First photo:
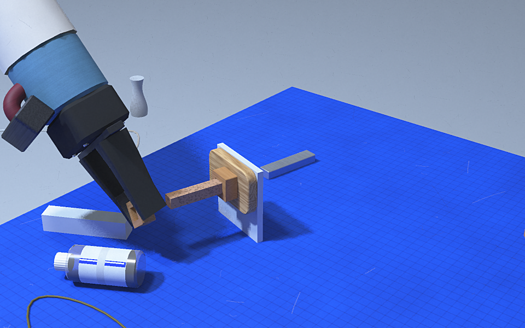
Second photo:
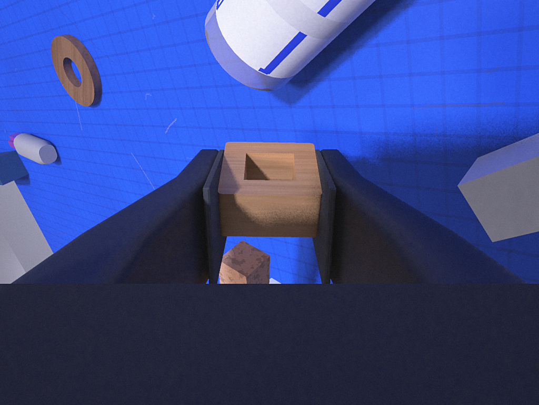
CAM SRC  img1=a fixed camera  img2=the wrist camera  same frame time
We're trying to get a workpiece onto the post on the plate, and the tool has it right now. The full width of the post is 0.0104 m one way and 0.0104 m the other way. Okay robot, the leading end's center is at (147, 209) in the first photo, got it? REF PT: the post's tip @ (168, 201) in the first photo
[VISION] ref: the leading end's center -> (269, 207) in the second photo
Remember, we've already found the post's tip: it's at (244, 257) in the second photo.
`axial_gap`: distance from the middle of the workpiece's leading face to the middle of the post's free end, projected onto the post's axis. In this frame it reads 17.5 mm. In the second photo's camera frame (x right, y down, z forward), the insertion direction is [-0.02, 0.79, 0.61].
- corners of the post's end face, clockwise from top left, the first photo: (165, 194), (170, 199), (171, 209), (165, 204)
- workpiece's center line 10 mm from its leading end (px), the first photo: (137, 212)
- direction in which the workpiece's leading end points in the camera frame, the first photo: [0.83, -0.25, 0.50]
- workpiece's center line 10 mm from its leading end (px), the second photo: (269, 175)
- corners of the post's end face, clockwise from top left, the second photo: (217, 259), (242, 239), (270, 255), (246, 277)
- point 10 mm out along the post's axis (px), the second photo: (243, 230)
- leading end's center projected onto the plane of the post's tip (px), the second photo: (267, 256)
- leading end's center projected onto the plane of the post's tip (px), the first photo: (165, 203)

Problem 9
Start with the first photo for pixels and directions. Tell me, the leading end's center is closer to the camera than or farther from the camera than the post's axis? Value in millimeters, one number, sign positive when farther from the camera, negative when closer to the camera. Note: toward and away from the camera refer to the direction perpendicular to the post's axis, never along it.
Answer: 6.6
